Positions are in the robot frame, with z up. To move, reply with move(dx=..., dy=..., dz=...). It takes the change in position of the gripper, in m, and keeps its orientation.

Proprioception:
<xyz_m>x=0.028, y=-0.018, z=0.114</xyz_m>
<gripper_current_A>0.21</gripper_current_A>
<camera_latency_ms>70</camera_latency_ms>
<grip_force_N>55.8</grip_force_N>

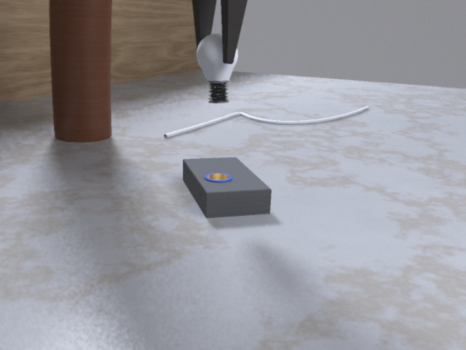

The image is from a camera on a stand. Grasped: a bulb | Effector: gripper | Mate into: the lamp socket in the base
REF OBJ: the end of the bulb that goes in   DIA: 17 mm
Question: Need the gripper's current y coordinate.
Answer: -0.018 m
